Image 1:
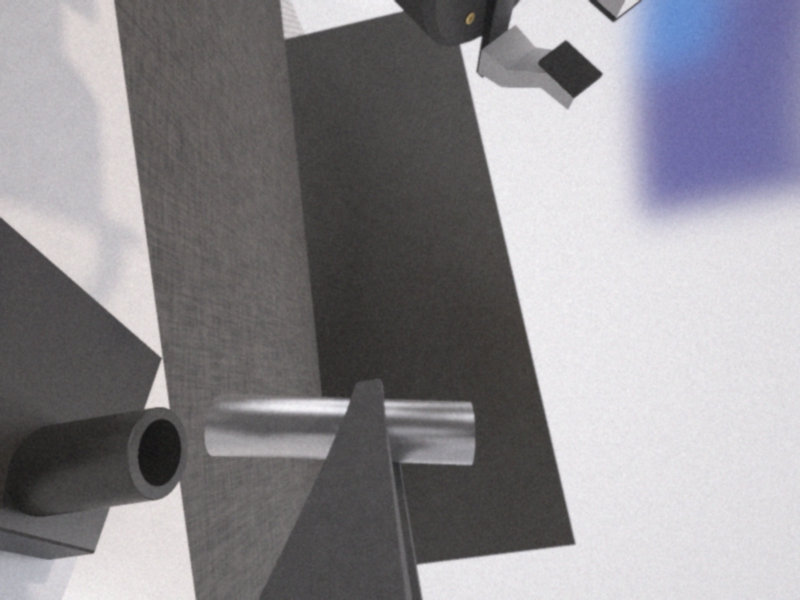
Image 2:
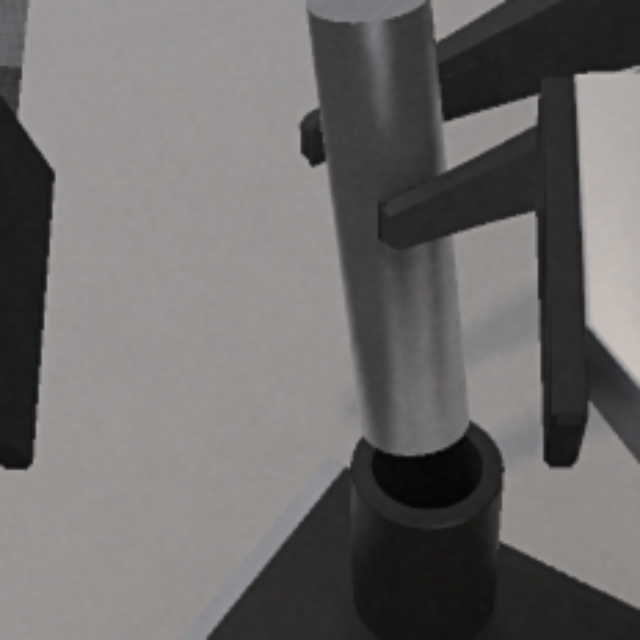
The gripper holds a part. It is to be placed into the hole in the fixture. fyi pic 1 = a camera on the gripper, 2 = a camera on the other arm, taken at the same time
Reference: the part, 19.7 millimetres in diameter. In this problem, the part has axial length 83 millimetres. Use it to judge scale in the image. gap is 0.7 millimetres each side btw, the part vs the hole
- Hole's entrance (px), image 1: (161, 451)
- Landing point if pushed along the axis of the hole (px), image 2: (413, 488)
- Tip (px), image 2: (414, 420)
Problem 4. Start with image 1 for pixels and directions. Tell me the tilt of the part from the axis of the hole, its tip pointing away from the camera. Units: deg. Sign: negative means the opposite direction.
-6.6
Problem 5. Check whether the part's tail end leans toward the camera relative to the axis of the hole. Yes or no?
No
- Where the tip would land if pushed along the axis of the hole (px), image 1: (165, 432)
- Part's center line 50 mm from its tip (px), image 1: (369, 429)
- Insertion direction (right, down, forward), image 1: [-0.98, 0.18, 0.08]
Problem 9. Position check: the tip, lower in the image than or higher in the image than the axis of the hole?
Higher
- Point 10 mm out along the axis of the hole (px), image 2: (428, 430)
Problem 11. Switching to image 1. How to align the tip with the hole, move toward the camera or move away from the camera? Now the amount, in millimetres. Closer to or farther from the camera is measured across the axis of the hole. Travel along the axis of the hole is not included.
Toward, 2 mm
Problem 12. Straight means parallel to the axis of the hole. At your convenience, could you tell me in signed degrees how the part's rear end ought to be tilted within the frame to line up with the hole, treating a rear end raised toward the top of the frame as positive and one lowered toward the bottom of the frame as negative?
+10.6°
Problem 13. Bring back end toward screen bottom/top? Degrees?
Toward screen top, 10.6°
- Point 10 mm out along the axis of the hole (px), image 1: (189, 447)
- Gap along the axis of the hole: 19 mm
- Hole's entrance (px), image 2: (427, 465)
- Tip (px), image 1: (219, 424)
